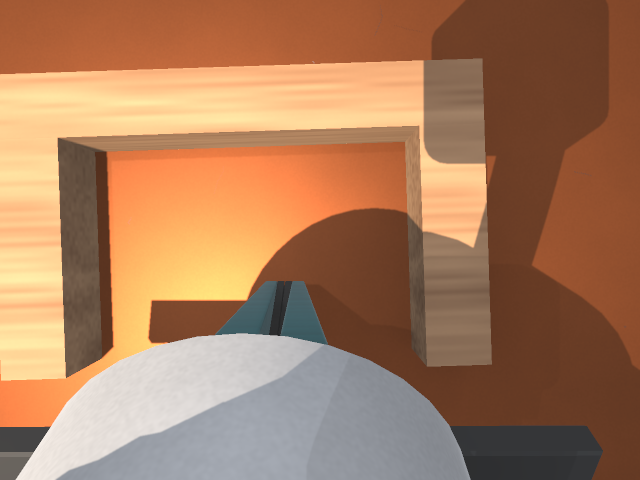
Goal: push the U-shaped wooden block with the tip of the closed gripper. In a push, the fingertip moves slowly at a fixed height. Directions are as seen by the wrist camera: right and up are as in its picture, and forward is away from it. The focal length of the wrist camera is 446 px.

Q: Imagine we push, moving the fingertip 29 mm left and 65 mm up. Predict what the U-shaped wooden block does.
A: It slides along with almost no turn.

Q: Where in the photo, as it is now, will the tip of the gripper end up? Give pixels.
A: (184, 58)

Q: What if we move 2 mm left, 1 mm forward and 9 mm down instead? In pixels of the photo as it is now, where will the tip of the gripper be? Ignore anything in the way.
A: (277, 316)

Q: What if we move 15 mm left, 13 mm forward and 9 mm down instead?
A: (239, 310)
